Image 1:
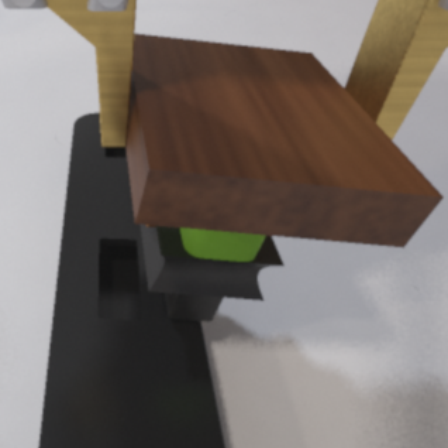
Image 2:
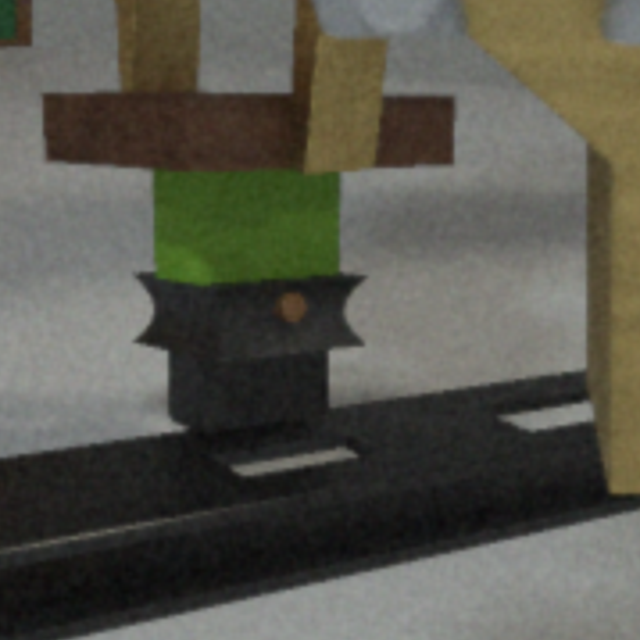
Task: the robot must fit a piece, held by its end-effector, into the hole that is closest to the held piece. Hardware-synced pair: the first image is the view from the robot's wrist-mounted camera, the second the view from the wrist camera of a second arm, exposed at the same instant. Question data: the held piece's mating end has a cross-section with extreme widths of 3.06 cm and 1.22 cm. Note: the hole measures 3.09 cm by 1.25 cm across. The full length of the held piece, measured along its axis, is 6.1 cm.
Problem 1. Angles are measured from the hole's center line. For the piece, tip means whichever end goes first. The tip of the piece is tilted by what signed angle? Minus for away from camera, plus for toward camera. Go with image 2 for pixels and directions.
+6°
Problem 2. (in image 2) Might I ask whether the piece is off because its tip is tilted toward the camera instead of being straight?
Yes
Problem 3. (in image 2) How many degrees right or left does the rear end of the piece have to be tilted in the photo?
3° right.
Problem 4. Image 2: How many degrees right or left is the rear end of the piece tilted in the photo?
3° left.
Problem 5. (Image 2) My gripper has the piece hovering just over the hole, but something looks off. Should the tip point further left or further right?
Further left.
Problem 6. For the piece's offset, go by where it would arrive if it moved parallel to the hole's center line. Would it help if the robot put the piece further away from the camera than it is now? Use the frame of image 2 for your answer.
No
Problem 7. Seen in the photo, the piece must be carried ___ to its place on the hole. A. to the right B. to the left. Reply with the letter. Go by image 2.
A
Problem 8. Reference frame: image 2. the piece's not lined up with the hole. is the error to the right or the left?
to the left
